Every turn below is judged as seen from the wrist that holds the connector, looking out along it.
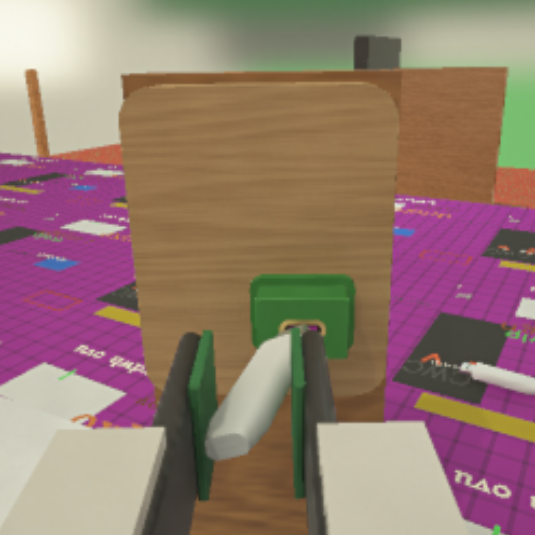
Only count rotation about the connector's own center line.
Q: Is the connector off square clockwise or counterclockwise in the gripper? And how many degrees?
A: 27° counterclockwise
